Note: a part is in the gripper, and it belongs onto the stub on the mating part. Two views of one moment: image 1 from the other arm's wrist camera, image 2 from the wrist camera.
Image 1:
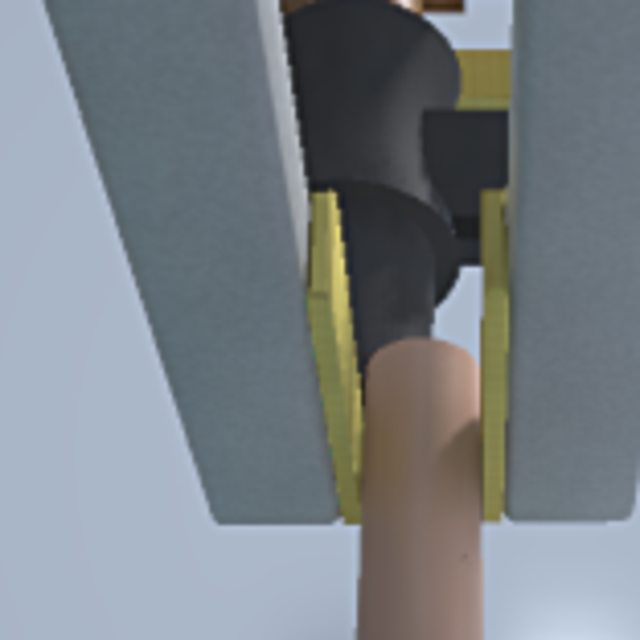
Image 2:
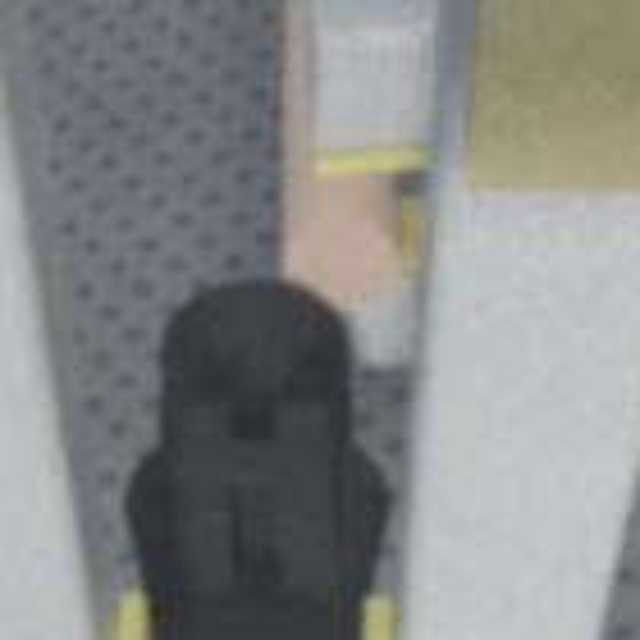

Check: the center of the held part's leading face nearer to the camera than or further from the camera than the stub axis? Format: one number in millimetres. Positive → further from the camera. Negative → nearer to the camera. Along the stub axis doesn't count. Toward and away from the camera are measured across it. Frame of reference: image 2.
+10

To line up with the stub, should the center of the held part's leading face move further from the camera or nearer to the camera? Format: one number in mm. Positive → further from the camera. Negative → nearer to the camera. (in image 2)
-10

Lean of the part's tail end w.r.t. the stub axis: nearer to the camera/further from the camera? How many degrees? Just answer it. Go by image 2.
Nearer, 0.4°

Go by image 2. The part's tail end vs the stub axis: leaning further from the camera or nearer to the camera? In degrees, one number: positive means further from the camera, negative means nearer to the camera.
-0.4

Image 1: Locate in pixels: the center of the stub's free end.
[423, 375]

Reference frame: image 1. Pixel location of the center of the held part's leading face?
[340, 409]

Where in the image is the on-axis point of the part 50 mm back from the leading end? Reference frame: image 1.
[357, 103]

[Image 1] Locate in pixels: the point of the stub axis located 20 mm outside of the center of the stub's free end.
[424, 240]

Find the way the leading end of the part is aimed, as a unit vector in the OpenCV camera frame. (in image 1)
[0.01, 0.81, -0.58]

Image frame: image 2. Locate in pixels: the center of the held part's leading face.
[255, 354]

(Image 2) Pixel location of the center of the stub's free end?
[340, 266]

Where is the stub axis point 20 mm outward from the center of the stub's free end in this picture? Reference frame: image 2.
[341, 407]

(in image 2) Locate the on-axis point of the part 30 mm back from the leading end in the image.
[258, 570]

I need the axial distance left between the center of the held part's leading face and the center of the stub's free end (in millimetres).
3 mm

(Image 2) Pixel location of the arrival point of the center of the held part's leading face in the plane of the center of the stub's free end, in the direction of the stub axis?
[255, 336]

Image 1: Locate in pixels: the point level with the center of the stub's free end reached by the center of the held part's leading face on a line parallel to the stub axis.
[339, 428]

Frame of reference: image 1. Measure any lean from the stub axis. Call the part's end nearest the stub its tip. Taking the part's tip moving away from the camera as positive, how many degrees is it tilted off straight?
1.5°

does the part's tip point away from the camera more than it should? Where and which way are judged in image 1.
yes
